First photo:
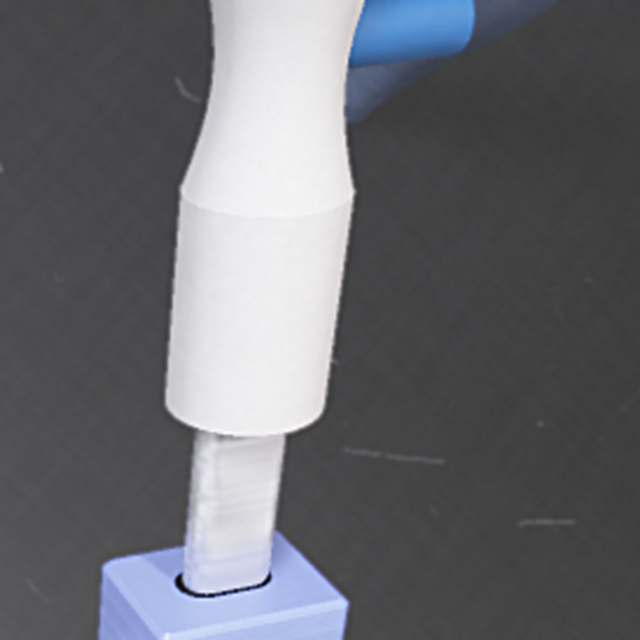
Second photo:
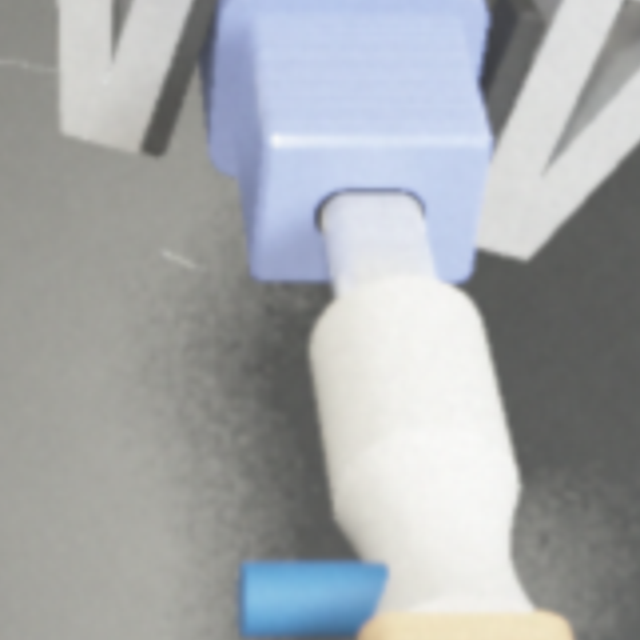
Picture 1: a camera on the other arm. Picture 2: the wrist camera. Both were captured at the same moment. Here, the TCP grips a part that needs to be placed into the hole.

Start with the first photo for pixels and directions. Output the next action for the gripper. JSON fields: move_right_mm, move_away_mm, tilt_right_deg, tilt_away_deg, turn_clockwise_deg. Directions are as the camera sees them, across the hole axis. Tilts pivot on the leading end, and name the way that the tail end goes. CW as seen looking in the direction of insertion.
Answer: {"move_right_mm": -0.1, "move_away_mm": 0.2, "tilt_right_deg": 0, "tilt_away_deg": 0, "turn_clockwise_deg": 0}
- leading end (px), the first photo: (224,579)
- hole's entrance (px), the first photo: (223,579)
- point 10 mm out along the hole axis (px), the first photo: (238,432)
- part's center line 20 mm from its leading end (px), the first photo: (258,263)
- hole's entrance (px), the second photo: (369,214)
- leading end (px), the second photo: (370,213)
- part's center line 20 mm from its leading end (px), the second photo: (415,444)
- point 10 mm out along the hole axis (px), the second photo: (390,324)
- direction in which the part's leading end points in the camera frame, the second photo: [0.01, -0.71, 0.70]
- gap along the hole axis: 0.02 cm
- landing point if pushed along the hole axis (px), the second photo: (370,211)
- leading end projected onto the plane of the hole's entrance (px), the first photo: (224,581)
